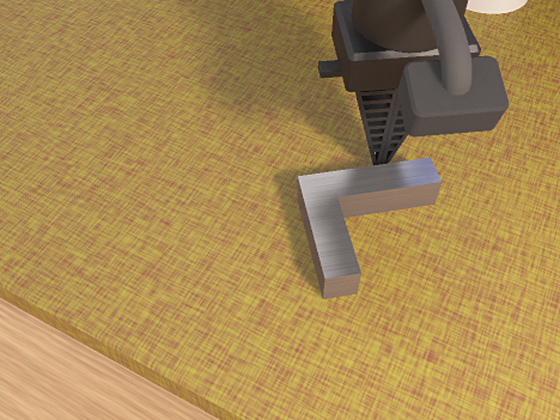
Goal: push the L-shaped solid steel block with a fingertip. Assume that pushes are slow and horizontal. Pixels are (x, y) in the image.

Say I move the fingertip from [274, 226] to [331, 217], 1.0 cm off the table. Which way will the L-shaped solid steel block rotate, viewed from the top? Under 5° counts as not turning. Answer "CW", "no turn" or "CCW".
no turn

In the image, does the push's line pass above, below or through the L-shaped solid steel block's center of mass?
Through it

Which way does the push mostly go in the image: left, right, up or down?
right
